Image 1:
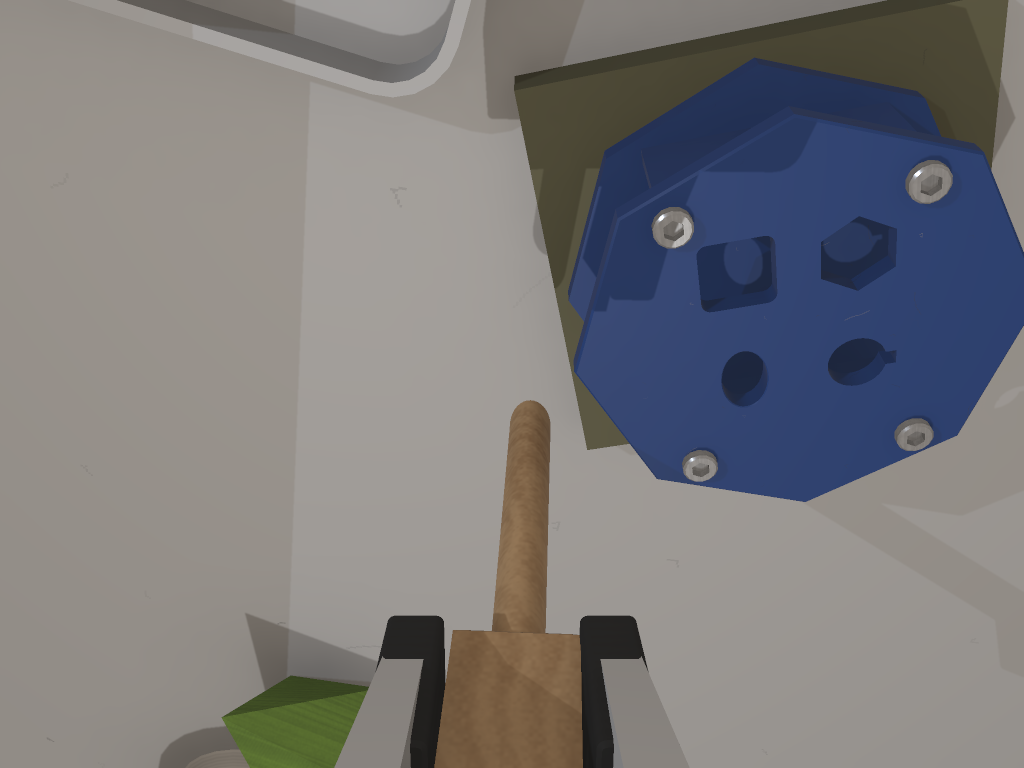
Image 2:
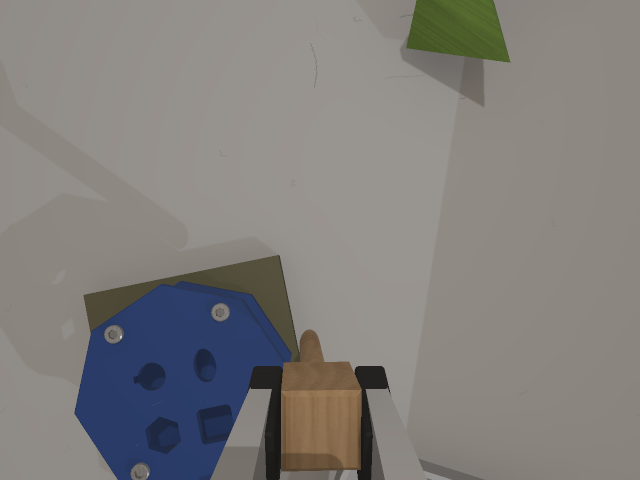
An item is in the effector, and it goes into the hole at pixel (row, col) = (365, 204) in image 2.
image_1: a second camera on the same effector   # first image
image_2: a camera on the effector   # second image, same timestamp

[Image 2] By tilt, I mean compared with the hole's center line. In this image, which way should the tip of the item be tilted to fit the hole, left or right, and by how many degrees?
Right, 2.2 degrees

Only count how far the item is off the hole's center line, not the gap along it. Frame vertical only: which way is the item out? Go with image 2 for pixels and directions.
Toward the top

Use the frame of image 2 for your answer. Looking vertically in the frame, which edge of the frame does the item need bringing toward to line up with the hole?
The bottom edge

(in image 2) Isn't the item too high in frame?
Yes

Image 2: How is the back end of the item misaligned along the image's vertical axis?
Tilted down

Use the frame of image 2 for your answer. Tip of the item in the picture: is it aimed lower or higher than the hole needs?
higher

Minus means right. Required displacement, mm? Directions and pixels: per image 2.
38.8 mm

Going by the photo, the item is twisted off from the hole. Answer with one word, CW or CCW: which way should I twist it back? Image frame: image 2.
CCW

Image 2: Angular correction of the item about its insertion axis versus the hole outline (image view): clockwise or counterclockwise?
counterclockwise
